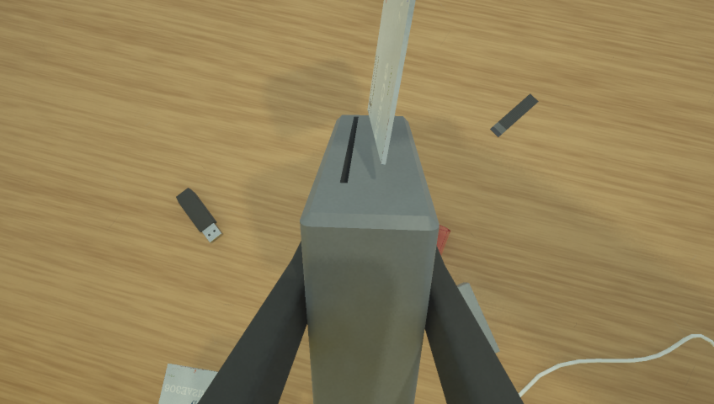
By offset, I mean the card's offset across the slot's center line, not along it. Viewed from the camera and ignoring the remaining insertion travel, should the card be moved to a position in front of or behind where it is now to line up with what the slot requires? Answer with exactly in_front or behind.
behind
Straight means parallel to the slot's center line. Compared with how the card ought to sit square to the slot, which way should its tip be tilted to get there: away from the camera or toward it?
Away from the camera
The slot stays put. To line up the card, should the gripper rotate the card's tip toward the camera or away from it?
Rotate the tip 3° away from the camera.
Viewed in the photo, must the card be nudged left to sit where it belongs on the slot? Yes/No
Yes
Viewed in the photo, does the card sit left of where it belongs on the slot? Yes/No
No
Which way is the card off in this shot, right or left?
It's off to the right.
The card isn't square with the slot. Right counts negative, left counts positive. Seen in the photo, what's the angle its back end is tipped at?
-7°
